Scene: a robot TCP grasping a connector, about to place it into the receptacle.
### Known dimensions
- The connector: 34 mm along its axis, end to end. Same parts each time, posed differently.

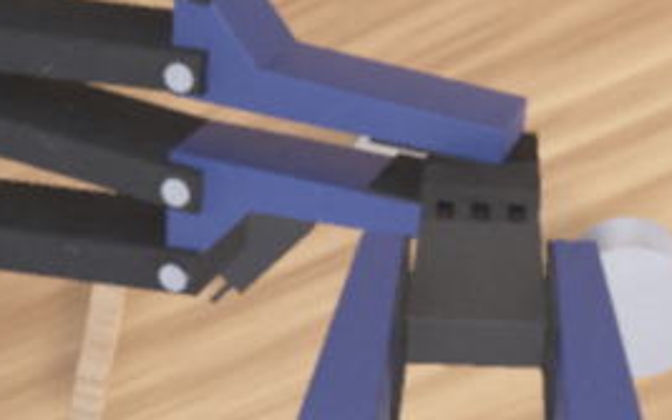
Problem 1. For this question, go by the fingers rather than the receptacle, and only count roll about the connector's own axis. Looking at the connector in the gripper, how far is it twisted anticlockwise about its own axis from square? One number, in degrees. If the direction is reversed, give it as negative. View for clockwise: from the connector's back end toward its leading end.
0

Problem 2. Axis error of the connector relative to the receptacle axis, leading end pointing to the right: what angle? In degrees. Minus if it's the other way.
0

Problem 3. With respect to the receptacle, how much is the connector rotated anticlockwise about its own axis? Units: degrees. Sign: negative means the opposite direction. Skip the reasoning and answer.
0

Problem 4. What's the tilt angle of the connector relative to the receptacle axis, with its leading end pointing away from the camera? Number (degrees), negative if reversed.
0

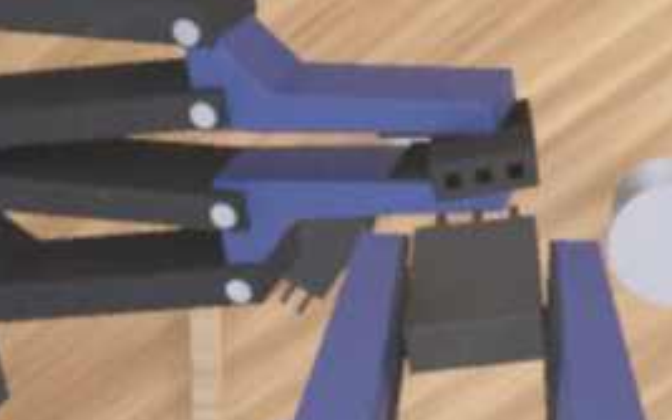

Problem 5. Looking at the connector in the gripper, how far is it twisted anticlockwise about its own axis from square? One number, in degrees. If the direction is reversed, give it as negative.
+9

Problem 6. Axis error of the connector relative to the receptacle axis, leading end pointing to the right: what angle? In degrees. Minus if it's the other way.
0

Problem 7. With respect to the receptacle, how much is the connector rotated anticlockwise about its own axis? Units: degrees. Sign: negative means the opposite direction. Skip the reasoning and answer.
-3

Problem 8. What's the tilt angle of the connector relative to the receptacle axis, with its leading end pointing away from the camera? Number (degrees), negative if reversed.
0

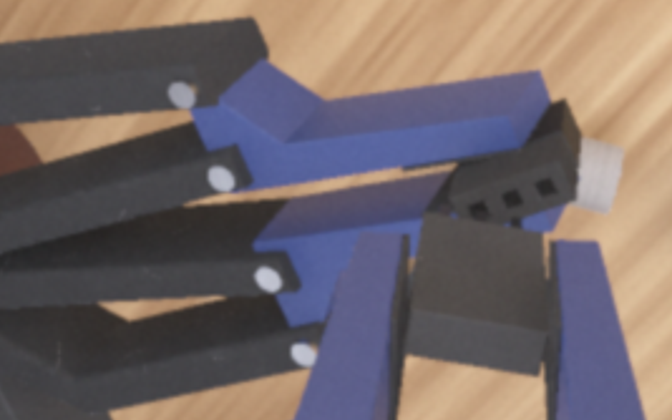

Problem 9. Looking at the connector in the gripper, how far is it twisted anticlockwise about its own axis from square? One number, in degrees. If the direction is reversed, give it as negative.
-8

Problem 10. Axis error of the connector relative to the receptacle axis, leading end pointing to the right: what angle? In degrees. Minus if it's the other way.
-5

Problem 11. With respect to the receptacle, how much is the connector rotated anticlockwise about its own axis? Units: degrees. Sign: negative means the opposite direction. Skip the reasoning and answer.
-34

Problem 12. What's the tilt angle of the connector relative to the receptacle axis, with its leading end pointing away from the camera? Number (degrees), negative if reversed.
+3
